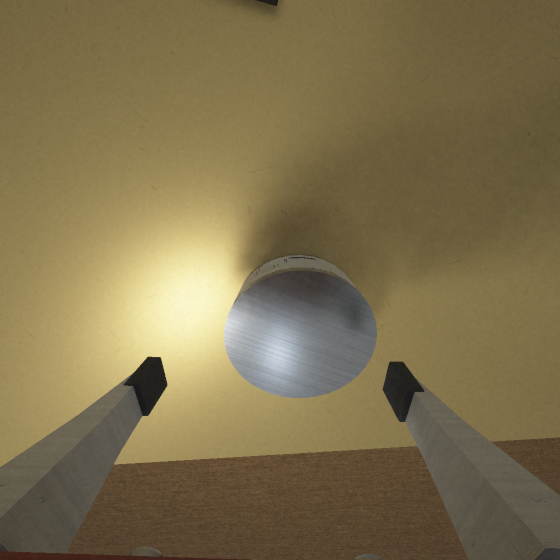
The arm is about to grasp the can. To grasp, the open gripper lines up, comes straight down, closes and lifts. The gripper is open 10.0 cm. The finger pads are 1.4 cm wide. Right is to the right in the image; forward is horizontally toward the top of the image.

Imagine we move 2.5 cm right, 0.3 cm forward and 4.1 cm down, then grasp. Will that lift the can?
No

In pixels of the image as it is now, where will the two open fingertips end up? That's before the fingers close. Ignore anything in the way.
(238, 318) and (398, 321)

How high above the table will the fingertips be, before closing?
1.8 cm
